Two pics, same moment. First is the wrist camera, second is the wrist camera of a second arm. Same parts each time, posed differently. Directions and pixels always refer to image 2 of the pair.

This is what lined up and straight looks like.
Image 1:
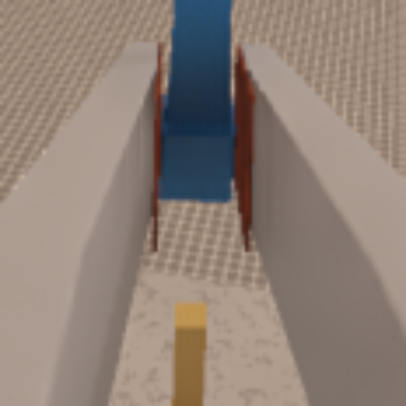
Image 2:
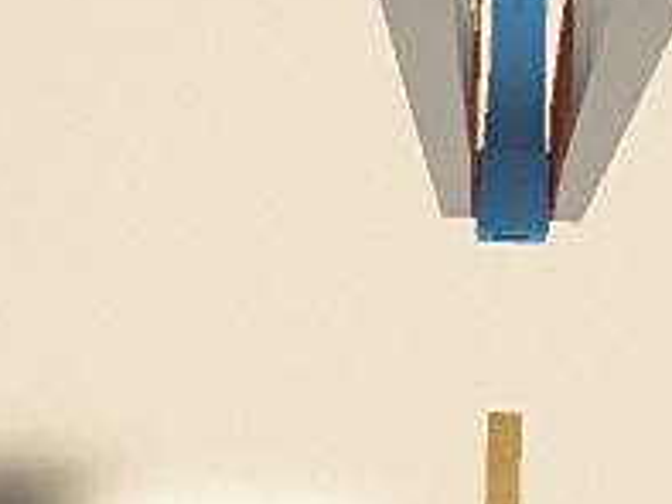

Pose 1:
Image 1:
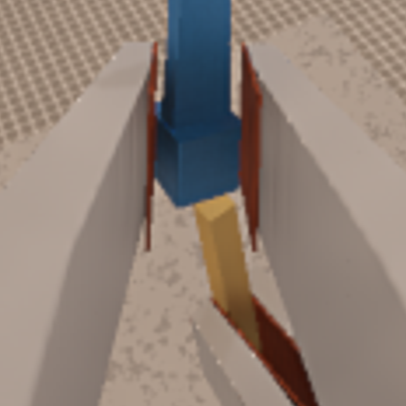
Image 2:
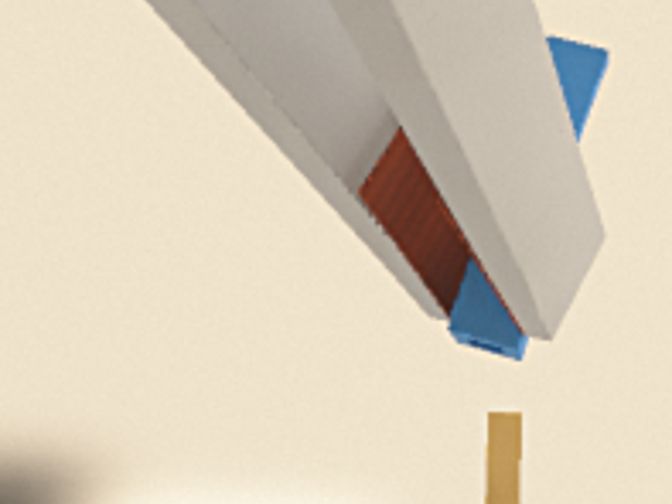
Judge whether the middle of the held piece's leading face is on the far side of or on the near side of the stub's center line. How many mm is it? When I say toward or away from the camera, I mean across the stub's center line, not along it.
Near side, 1.6 mm
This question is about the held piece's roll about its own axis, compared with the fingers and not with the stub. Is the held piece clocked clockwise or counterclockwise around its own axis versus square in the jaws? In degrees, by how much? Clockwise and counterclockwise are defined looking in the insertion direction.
Counterclockwise, 26°
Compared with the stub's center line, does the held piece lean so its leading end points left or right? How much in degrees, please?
Left, 15°
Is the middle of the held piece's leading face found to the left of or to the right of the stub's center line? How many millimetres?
Left, 3.7 mm
